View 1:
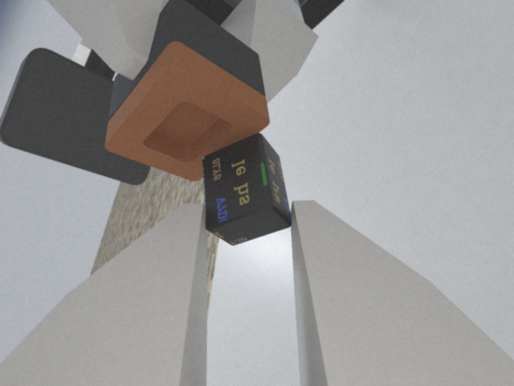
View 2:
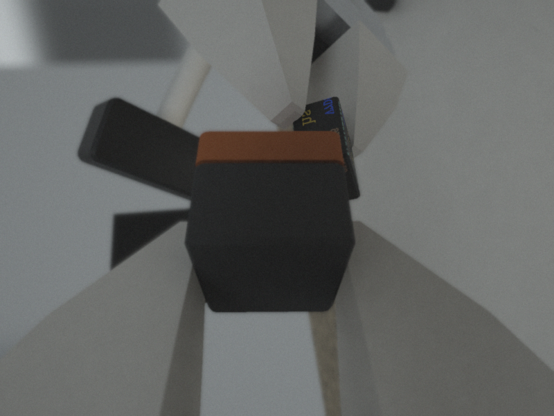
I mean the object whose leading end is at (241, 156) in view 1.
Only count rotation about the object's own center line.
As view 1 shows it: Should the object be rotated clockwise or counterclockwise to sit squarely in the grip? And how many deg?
clockwise, 27°
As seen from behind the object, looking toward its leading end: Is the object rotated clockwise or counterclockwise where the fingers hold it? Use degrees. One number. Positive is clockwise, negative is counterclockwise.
-27
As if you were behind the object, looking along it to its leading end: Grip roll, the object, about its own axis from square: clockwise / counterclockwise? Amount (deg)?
counterclockwise, 27°
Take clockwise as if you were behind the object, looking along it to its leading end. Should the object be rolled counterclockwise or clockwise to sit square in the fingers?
clockwise
